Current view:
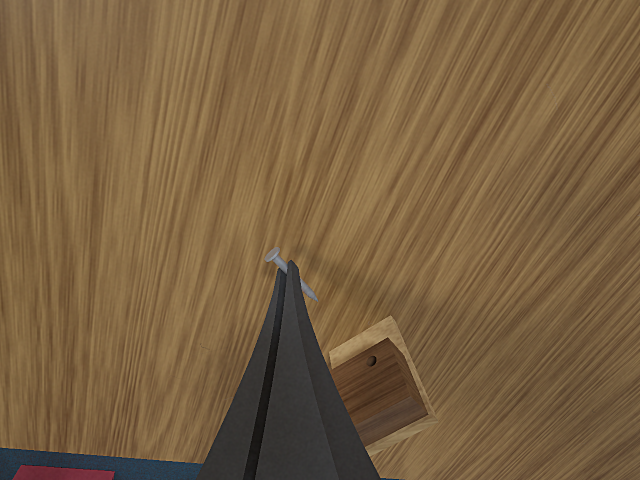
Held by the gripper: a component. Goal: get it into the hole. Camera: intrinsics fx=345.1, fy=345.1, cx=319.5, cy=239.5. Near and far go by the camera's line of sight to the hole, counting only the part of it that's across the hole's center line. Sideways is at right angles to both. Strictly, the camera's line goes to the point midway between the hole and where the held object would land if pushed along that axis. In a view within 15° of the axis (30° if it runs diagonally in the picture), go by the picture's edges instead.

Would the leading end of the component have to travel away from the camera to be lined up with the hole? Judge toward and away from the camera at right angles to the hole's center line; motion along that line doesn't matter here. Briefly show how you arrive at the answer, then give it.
Tip at (318, 301), hole at (371, 361)
Gap along the axis ≈ 35.2 mm
Pushed straight in, it lands at (356, 340)
Its miss has a component of 24.9 px away from the camera
Scale that way ≈ 1.45 px/mm
Offset = 24.9 / 1.45 = 17.2 mm
Final answer: no

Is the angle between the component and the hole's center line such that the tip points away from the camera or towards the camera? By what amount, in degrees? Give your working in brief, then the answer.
If it were straight, the component would be seen about 56° from end-on
It's seen about 61° from end-on
Its rear end leans 61 - 56 = 5° away from the camera, so its tip points towards the camera
Final answer: towards, 5°
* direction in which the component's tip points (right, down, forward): [0.62, 0.70, 0.36]
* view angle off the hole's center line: 43°
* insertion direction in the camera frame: [0.58, 0.68, 0.46]
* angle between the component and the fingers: 95°
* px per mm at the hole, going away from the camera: 1.6
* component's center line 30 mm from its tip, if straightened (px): (278, 261)
